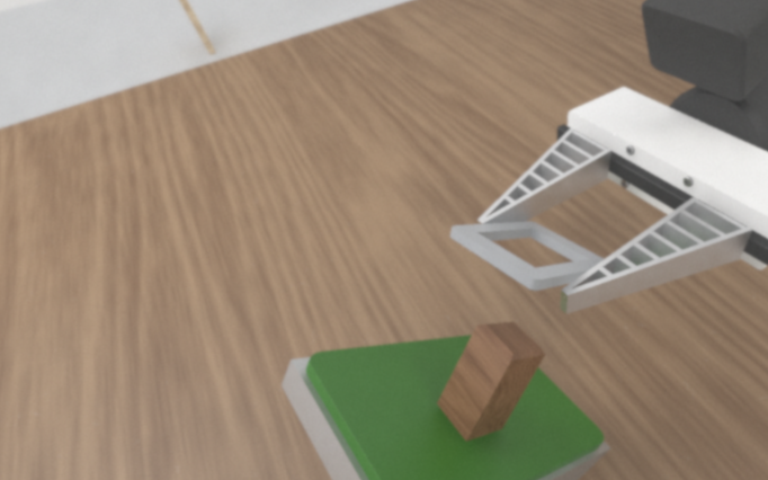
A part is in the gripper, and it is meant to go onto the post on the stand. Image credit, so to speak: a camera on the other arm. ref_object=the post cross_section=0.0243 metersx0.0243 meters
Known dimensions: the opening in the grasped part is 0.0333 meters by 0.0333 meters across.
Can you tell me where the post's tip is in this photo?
(513, 336)

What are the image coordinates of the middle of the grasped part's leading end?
(531, 255)

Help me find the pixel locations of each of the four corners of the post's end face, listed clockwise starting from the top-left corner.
(484, 324), (513, 321), (541, 348), (513, 353)

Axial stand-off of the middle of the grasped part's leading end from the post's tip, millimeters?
41 mm

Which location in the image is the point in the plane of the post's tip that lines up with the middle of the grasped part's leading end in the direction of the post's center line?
(489, 334)

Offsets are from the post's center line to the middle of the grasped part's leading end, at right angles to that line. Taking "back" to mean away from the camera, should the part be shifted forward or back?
back

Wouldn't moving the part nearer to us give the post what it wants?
No

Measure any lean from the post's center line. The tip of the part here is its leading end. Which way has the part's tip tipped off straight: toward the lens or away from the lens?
Away from the lens, by 3°.

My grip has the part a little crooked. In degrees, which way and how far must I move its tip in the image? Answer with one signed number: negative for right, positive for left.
12°

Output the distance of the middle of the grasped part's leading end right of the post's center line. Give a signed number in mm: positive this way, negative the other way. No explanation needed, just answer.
-10

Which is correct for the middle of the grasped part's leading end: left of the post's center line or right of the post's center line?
Left
